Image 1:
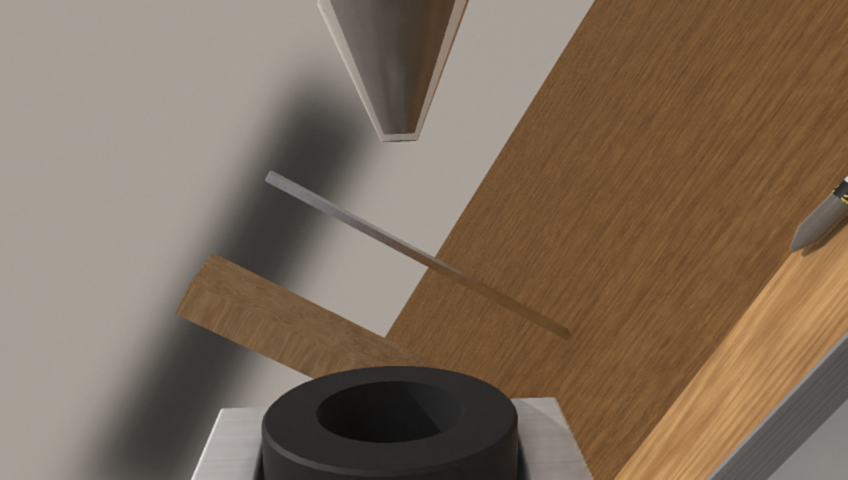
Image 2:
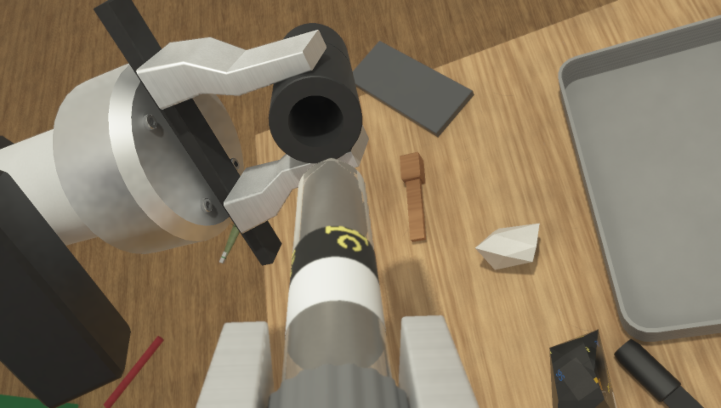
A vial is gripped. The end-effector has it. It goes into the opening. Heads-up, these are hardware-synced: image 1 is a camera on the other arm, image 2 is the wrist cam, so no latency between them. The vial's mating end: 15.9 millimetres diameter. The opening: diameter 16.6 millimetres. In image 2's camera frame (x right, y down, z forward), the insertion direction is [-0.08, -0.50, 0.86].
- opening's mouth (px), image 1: [390, 408]
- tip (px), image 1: [399, 141]
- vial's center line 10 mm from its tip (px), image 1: [395, 46]
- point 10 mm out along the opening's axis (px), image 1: [388, 322]
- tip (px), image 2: [331, 165]
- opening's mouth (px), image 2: [315, 121]
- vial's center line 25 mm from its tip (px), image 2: [332, 214]
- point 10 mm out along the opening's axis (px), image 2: [316, 135]
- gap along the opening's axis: 30 mm
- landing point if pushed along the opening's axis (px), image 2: [327, 122]
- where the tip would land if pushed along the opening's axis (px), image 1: [403, 397]

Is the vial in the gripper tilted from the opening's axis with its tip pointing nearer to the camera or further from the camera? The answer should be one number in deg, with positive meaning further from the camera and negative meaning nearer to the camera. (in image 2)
0.9

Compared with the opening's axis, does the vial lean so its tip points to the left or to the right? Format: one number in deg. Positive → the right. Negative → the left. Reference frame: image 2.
1.6

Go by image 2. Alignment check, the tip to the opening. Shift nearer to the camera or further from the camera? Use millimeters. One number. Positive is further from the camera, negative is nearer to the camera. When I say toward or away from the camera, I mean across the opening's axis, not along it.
0
